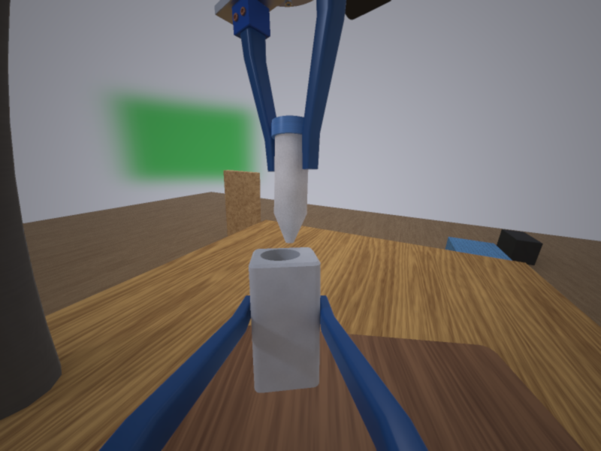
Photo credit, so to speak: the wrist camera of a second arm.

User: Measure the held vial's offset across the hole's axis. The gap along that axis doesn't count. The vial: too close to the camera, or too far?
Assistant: Too far

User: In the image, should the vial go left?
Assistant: Yes

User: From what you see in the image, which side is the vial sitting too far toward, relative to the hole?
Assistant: The right

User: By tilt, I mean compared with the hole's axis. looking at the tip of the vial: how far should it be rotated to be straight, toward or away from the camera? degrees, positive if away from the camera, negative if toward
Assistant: +2°

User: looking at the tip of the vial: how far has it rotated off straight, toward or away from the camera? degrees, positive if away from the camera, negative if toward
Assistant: -2°

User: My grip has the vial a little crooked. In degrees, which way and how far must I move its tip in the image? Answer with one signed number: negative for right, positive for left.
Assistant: -2°
